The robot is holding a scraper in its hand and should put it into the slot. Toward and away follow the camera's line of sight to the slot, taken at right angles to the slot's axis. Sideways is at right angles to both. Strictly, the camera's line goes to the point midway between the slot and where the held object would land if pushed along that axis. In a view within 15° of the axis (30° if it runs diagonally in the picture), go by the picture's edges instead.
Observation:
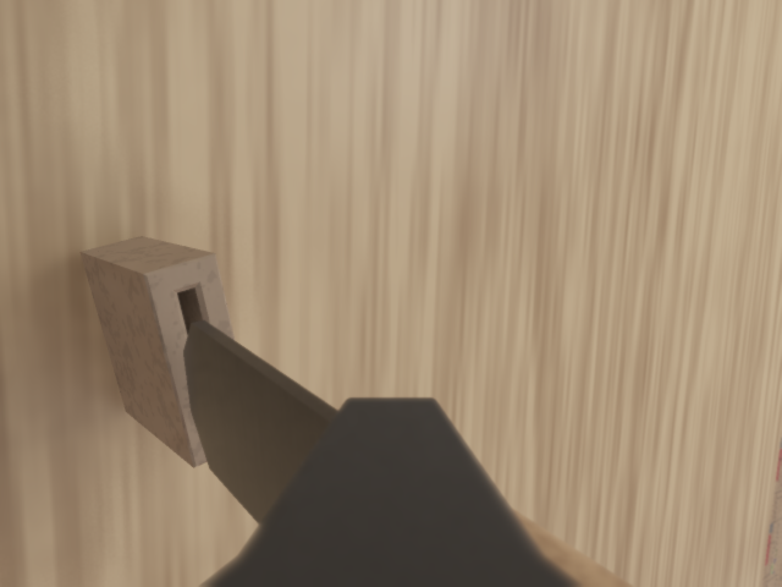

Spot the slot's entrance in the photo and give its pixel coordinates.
[205, 362]
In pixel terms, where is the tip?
[189, 380]
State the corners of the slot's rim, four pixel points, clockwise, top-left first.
[178, 293], [196, 287], [230, 426], [213, 434]
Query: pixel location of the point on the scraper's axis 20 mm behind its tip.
[236, 423]
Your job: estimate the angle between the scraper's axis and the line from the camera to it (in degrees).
27.5
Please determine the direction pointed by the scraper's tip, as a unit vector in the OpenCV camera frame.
[-0.57, -0.21, 0.79]
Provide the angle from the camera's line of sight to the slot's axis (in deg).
27.8
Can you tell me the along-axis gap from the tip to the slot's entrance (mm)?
2
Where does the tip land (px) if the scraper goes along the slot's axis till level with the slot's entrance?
[184, 377]
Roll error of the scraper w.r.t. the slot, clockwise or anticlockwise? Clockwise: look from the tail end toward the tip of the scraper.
Clockwise
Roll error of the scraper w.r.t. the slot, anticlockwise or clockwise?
Clockwise
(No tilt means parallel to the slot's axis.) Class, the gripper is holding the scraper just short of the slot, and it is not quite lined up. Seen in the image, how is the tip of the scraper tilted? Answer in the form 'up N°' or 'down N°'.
up 5.1°
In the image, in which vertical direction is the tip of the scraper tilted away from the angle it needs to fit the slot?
Up
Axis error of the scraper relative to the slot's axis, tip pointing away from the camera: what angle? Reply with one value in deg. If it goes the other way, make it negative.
0.6
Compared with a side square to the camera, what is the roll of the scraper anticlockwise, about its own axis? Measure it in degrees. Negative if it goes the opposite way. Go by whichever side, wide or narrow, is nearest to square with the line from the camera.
-35.4
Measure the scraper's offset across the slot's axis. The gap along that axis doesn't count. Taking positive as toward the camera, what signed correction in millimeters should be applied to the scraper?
-2 mm
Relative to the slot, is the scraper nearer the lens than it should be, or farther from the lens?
Nearer
